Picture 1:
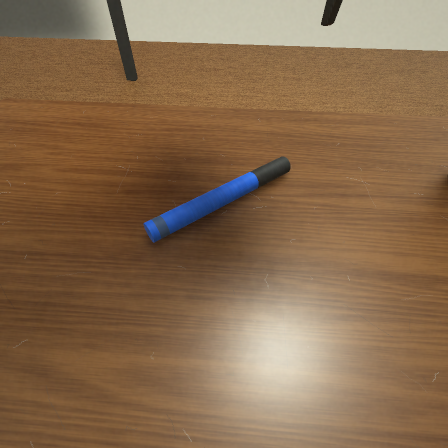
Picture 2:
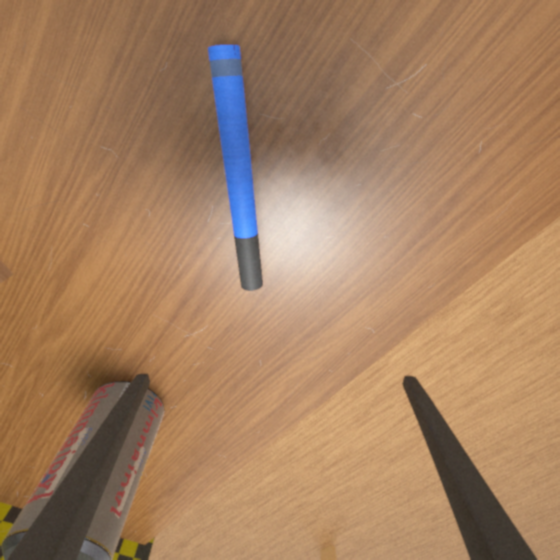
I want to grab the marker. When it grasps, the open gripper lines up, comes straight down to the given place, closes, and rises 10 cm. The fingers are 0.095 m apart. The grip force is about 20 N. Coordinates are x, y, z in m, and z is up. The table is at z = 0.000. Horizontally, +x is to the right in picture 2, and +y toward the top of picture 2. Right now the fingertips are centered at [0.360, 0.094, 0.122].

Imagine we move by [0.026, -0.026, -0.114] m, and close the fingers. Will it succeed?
No.

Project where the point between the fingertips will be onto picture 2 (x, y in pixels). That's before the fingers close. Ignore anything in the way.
[314, 283]

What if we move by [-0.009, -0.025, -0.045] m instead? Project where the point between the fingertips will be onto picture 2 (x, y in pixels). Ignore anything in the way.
[260, 347]

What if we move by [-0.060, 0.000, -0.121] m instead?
[191, 245]
